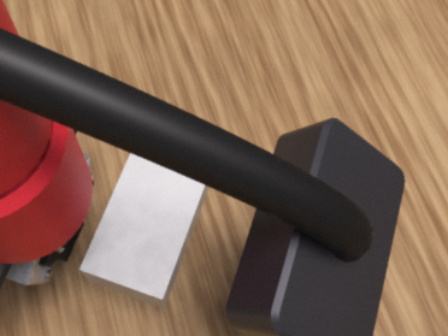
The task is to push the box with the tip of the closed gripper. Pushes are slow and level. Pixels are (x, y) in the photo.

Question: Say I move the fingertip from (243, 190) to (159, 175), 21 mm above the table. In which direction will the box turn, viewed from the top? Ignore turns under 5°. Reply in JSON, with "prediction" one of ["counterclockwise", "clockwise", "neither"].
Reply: {"prediction": "counterclockwise"}
